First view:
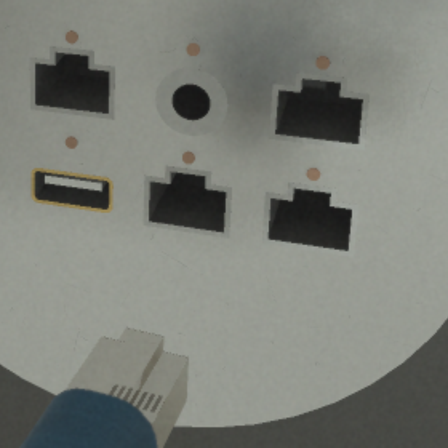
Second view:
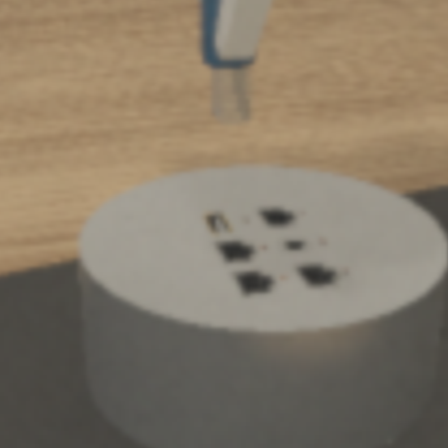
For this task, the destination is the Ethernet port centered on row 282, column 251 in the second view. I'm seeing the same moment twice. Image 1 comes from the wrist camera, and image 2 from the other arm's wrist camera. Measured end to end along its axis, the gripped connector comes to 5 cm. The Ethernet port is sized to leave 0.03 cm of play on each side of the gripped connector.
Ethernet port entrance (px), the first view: [309, 224]
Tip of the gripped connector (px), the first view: [144, 367]
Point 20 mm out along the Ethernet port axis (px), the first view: [292, 290]
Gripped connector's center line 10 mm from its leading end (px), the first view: [117, 412]
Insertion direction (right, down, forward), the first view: [0.32, -0.34, 0.88]
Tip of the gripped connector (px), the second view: [229, 119]
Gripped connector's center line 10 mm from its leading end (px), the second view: [228, 82]
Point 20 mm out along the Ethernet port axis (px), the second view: [253, 214]
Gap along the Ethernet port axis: 40.5 mm
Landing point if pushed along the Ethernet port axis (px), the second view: [228, 257]
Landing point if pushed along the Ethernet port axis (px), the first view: [205, 223]
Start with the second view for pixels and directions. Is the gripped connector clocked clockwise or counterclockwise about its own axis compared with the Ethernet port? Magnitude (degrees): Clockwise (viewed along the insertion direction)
0°
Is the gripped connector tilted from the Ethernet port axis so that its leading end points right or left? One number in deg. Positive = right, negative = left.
2
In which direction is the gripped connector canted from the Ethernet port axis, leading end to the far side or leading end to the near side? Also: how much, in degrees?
Near side, 5°
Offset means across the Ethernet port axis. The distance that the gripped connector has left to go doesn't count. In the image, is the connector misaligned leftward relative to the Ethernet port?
Yes
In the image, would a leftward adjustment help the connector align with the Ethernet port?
No
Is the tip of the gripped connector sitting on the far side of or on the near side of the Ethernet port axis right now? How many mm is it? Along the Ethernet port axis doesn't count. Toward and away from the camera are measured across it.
Far side, 14.7 mm
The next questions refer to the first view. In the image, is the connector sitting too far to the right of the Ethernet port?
No
